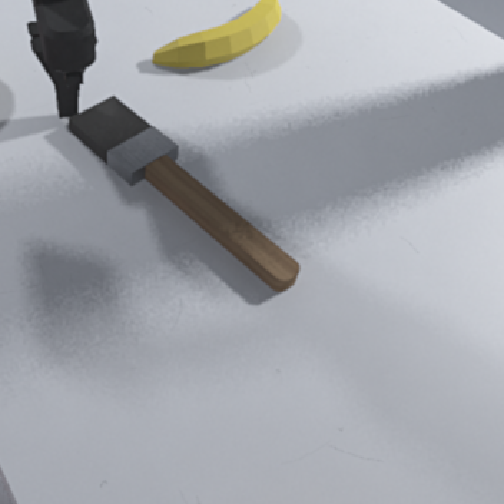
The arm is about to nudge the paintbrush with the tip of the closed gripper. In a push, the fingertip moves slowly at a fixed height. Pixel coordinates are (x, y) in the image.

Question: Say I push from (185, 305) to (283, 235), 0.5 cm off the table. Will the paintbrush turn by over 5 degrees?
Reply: Yes
